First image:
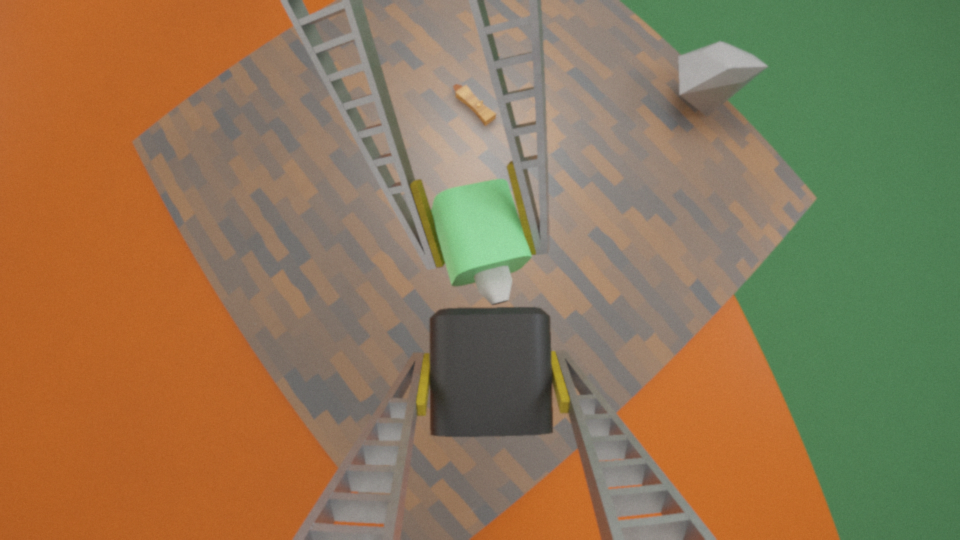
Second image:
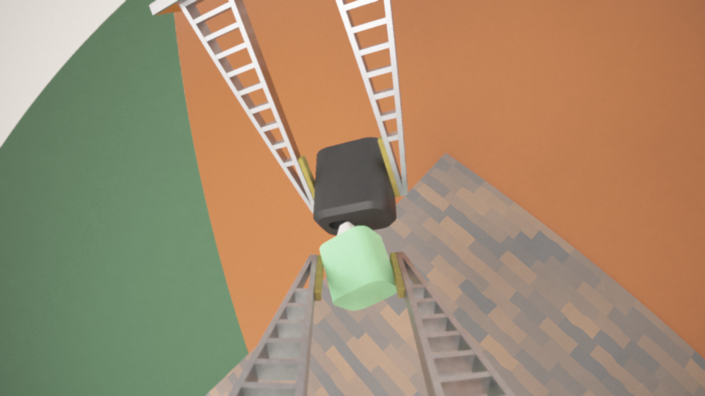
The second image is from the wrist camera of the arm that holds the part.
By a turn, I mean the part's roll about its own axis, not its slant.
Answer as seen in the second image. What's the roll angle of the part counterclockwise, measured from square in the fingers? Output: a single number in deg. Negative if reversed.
+32

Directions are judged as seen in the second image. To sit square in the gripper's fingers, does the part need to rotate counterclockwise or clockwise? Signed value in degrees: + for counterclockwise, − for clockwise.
-32
